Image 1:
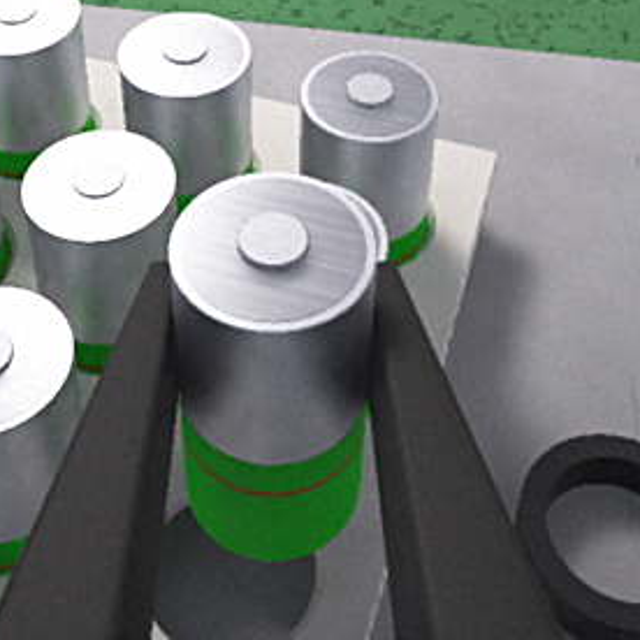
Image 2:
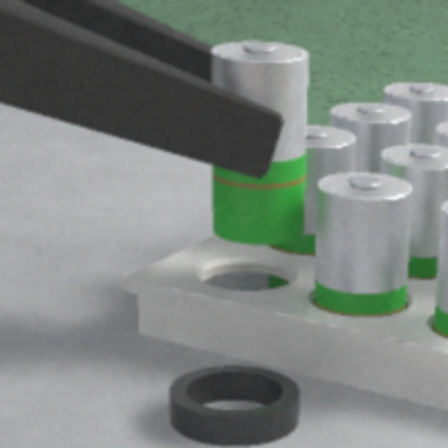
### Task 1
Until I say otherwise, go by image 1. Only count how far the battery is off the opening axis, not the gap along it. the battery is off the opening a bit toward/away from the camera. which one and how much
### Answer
away, 4 mm
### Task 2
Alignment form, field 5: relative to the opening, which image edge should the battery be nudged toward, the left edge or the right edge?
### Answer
Left edge
